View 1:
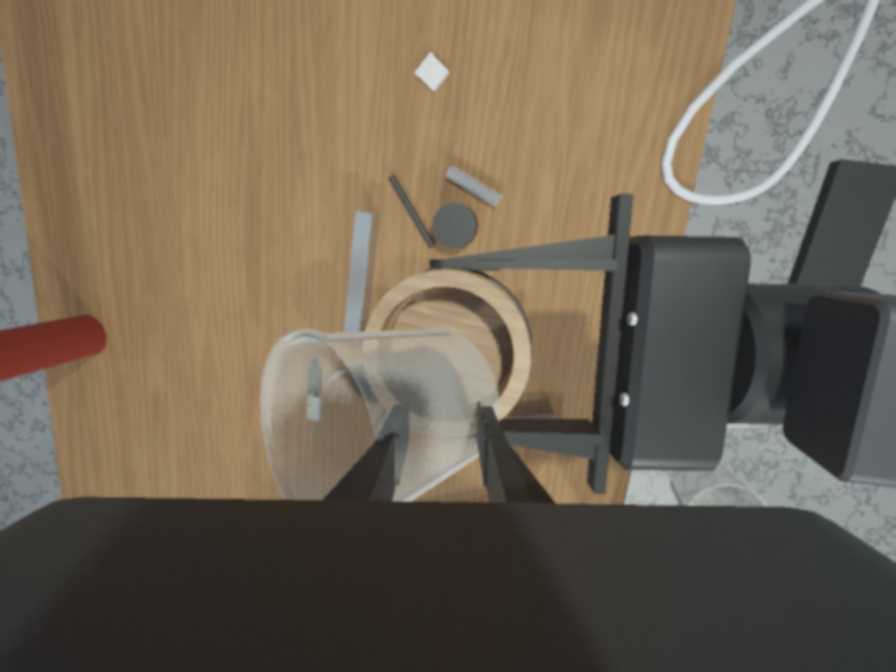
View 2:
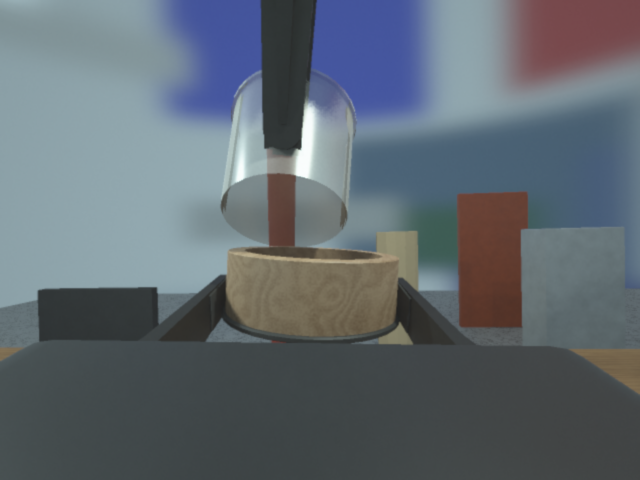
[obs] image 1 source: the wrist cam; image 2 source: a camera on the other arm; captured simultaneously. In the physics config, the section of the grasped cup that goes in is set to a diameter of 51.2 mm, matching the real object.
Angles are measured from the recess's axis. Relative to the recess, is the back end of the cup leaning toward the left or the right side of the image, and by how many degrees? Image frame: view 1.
Toward the left side, 33 degrees
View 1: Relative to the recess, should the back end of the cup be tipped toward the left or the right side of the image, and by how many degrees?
Toward the right side, 33 degrees
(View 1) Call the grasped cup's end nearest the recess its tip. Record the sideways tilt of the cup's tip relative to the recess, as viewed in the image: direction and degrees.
Right, 33°
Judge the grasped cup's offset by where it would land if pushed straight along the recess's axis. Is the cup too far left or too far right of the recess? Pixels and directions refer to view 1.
right
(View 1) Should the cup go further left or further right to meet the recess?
left
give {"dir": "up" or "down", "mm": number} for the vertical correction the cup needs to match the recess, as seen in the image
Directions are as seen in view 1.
{"dir": "up", "mm": 13}
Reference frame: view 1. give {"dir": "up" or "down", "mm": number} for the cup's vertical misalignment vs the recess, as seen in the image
{"dir": "down", "mm": 13}
